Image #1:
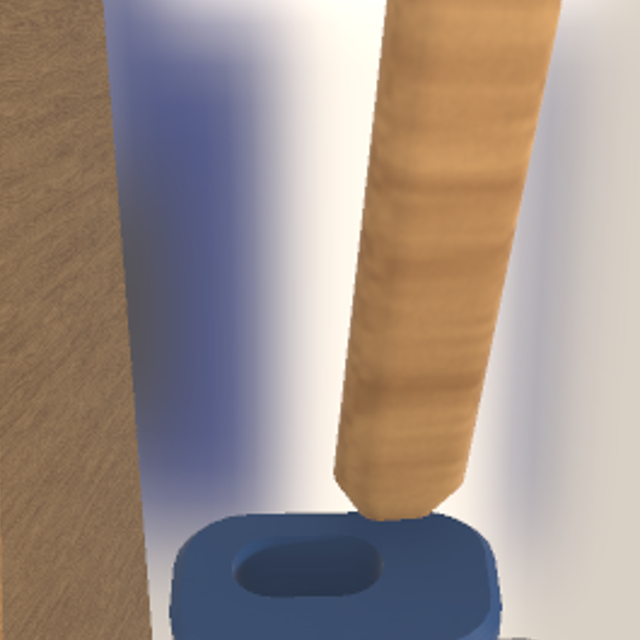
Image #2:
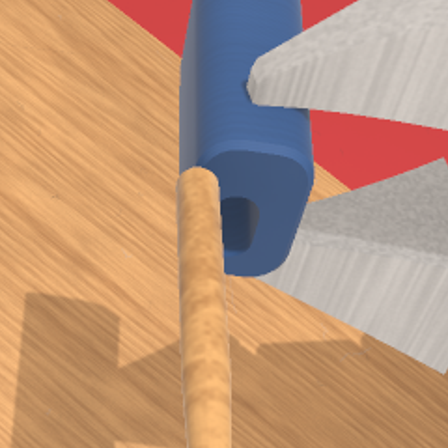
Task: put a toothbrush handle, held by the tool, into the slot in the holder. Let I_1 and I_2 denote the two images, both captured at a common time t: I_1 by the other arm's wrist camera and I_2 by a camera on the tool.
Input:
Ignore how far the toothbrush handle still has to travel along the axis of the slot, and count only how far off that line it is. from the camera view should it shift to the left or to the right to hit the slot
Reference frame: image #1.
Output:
to the left
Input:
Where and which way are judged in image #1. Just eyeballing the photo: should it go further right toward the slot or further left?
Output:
It should go further left.
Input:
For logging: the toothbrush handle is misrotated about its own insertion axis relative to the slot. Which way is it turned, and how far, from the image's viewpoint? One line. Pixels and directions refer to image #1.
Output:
counterclockwise 12 degrees
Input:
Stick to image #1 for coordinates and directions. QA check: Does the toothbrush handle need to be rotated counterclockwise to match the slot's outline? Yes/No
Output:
No
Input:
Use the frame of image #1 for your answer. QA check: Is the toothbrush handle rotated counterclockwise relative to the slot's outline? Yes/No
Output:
Yes
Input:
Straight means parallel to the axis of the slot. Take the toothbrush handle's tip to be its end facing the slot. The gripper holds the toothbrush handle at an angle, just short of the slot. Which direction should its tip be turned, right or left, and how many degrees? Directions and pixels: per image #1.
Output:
Right, 6 degrees
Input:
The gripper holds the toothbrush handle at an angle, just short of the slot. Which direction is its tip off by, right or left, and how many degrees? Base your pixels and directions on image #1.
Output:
Left, 6 degrees
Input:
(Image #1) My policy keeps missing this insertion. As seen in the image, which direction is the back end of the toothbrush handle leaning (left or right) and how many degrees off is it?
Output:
Right, 6 degrees
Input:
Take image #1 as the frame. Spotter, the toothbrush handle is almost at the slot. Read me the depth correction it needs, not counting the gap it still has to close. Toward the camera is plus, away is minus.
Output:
+8.4 mm
